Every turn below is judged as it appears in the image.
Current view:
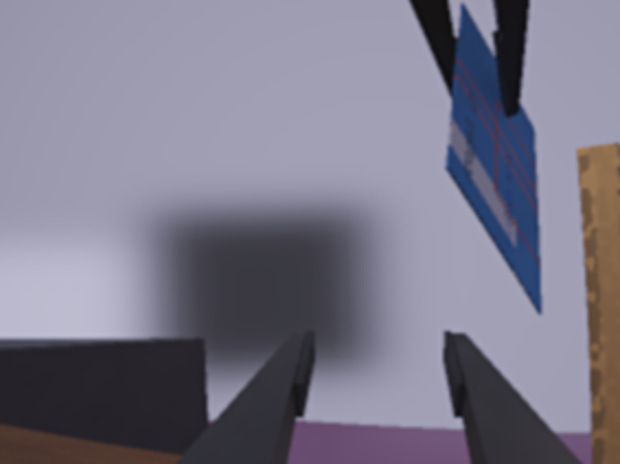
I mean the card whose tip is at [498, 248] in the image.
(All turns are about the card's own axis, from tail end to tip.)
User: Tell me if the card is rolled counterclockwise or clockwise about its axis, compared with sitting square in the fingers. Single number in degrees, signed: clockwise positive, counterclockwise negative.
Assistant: -19
